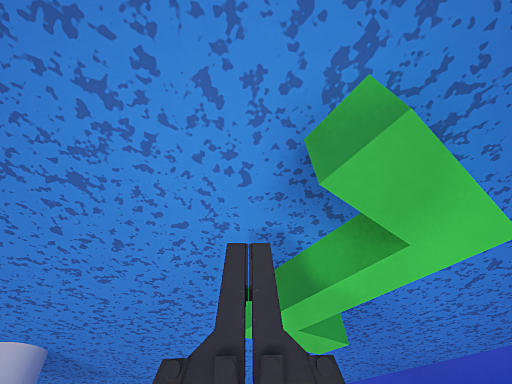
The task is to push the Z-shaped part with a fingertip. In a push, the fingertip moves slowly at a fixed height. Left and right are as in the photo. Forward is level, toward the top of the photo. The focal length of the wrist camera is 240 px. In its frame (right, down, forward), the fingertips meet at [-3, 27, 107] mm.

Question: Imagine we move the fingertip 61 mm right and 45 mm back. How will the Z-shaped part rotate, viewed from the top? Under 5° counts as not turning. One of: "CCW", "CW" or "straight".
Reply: straight

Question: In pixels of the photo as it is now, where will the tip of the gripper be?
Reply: [356, 295]

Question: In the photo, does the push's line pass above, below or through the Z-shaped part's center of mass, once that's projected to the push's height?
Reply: Through it

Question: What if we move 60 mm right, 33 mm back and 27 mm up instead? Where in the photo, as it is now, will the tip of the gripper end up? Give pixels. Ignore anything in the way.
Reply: [380, 343]

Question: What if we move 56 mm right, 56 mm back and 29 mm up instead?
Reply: [359, 360]

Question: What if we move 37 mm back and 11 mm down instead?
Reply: [249, 272]

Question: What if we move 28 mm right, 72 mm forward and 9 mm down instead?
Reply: [344, 71]

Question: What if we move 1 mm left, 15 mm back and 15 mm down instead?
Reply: [247, 245]

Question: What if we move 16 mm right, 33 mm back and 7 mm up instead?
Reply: [281, 299]
